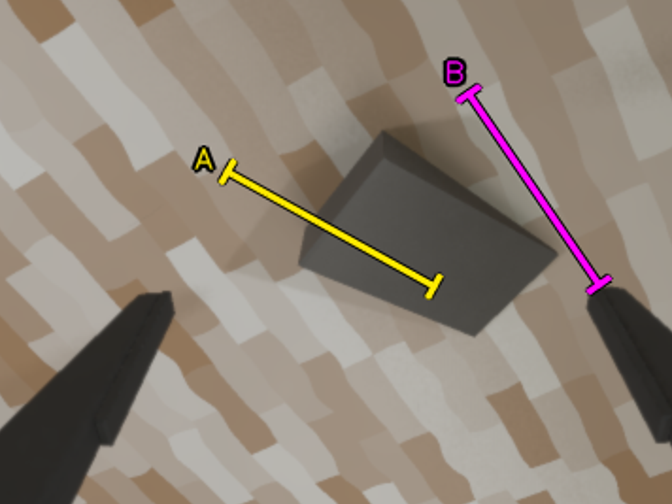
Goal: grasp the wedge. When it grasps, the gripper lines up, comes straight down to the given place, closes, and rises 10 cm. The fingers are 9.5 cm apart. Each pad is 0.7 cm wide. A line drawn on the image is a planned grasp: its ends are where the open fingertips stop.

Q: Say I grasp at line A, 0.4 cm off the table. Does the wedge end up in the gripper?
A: No
